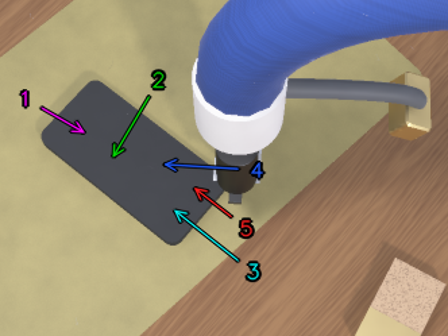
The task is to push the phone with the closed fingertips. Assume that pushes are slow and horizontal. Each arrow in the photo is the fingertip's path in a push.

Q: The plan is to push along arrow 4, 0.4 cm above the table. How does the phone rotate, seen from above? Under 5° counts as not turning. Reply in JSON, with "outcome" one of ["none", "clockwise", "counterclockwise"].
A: {"outcome": "clockwise"}
